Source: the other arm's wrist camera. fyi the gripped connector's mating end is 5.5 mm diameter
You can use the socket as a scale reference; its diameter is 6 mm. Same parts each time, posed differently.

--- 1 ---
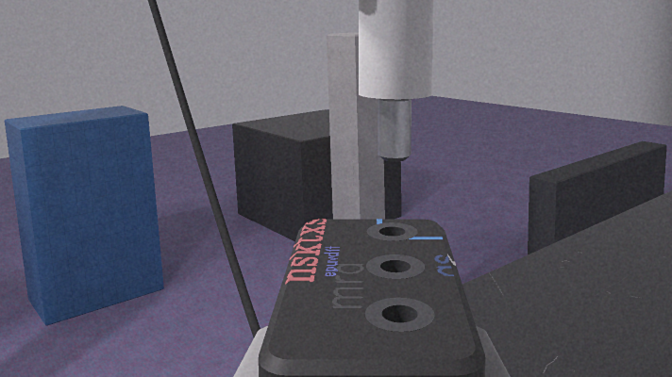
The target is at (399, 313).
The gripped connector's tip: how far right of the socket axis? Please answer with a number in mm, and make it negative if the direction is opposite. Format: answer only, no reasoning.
-1.1

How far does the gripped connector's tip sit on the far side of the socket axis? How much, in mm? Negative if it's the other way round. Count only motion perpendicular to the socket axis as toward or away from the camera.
+5.3
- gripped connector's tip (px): (394, 159)
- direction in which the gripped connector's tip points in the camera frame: [0.00, 0.98, 0.18]

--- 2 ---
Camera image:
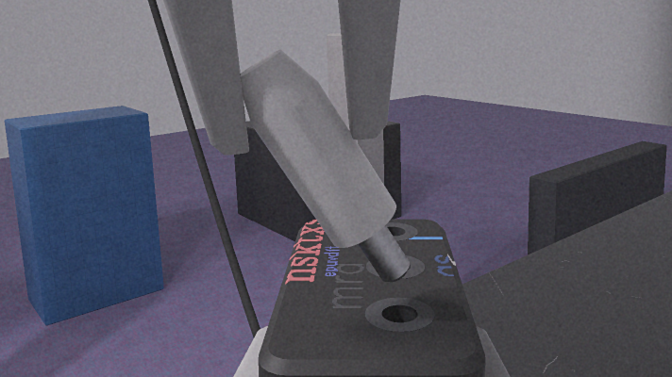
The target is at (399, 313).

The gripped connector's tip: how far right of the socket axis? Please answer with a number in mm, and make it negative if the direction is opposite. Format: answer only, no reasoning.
-0.4

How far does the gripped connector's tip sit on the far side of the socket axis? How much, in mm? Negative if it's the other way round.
+1.5
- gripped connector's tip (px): (397, 273)
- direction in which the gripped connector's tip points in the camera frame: [0.51, 0.82, 0.27]

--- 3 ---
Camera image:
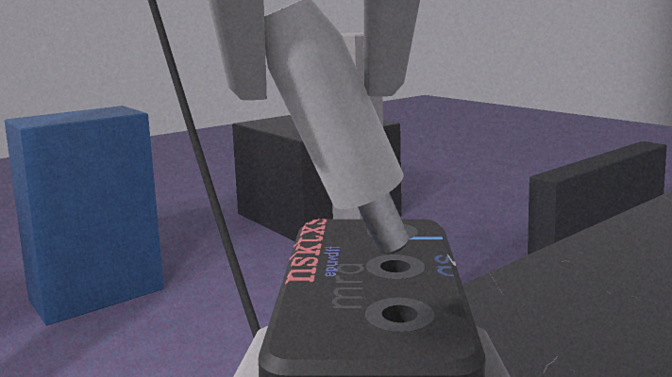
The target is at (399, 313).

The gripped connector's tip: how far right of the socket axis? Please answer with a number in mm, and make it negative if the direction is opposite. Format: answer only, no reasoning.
-0.8

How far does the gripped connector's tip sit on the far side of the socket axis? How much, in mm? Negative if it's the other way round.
-1.0
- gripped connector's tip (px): (395, 247)
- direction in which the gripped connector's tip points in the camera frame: [0.40, 0.89, 0.23]

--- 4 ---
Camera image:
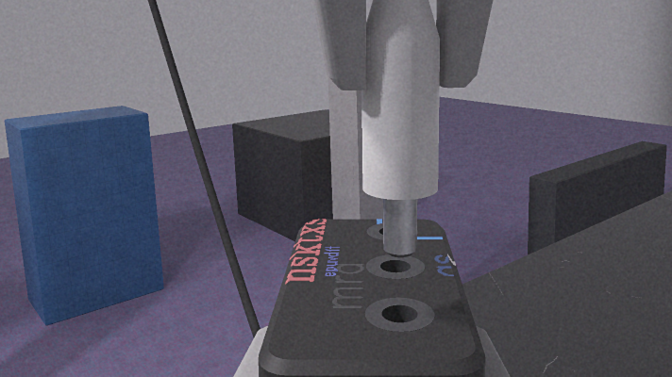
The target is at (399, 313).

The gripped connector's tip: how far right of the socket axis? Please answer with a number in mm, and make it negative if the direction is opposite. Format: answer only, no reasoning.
0.0

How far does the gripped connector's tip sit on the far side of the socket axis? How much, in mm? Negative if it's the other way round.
0.0
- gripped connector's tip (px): (400, 252)
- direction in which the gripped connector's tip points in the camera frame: [0.01, 0.98, 0.19]

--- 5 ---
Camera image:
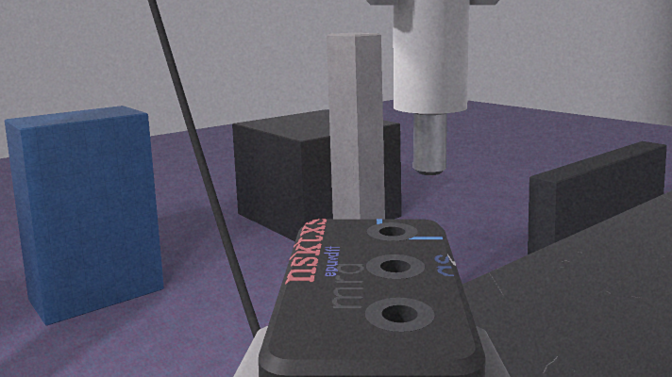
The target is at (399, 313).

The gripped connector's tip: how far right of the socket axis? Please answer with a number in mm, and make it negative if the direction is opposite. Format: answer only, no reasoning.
+4.6

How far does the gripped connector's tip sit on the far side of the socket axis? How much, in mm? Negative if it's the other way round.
+4.9
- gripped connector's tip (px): (429, 172)
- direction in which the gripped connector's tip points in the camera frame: [0.01, 0.98, 0.18]

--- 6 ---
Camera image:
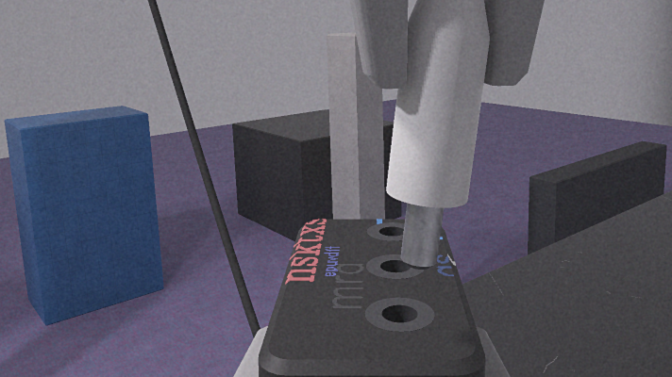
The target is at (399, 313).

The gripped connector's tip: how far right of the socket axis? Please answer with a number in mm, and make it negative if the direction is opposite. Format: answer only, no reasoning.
+2.8

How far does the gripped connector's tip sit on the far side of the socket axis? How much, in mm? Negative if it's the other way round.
-7.5
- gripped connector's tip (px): (418, 264)
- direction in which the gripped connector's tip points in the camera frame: [-0.10, 0.98, 0.18]

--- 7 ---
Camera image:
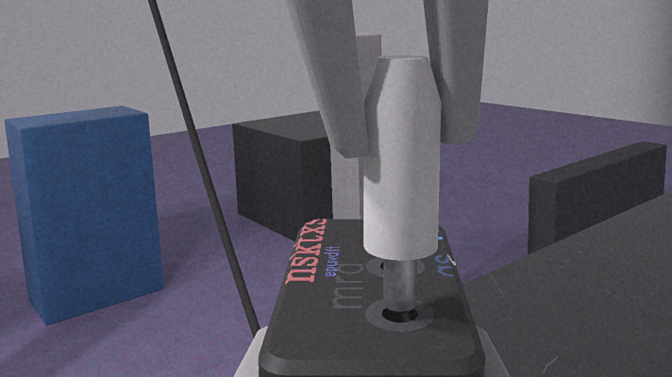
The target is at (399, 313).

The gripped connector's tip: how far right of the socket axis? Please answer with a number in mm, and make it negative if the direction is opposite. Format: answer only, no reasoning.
0.0

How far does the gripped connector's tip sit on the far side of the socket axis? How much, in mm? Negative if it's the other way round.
0.0
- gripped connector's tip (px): (400, 308)
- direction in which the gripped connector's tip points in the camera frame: [0.00, 0.98, 0.19]

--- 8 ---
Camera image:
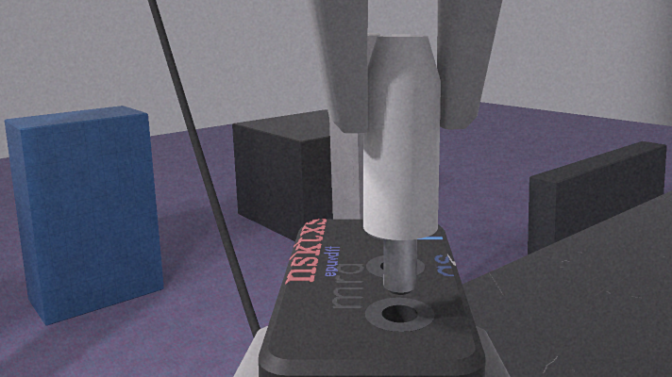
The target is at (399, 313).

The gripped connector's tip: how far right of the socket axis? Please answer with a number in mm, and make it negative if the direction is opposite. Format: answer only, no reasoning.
0.0

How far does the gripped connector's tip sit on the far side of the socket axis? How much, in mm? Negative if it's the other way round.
0.0
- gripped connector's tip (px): (399, 289)
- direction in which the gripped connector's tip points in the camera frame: [0.00, 0.98, 0.19]
